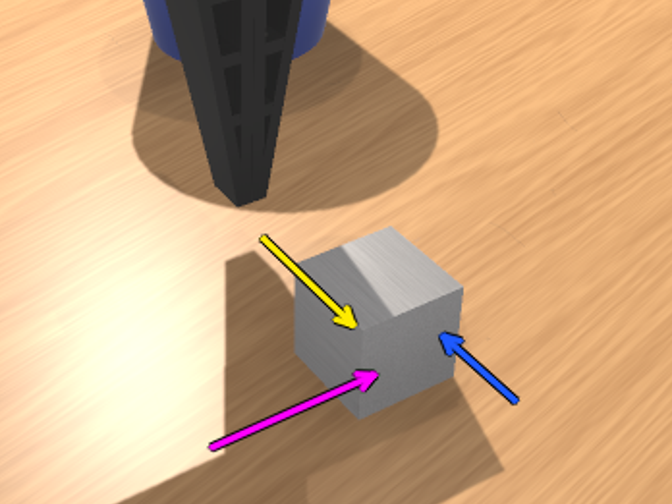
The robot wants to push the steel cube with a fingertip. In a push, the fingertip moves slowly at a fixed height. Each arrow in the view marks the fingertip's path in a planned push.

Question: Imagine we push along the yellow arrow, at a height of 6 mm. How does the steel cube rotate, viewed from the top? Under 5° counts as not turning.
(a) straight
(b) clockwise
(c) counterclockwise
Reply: a
